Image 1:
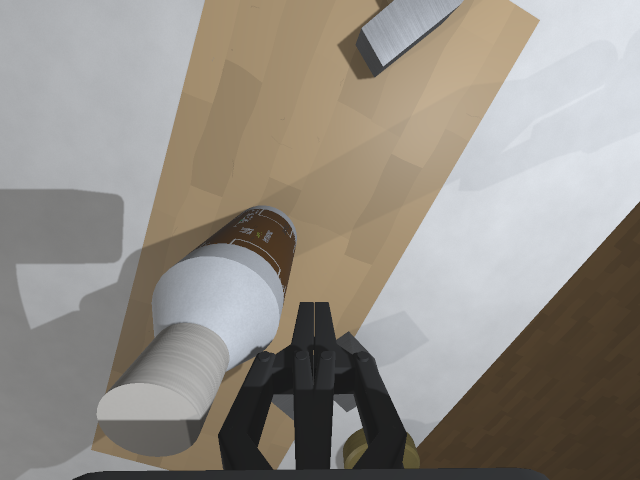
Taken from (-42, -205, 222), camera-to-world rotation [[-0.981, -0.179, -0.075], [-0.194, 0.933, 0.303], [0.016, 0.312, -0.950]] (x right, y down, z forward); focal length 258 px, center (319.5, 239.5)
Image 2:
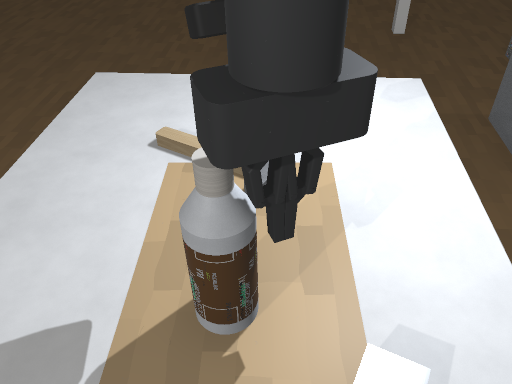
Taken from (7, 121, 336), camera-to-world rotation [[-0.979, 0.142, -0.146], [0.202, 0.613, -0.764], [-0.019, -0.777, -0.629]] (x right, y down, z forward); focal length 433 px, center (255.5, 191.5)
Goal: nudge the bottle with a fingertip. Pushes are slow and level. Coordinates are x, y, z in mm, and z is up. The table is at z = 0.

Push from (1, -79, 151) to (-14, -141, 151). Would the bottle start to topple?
Yes
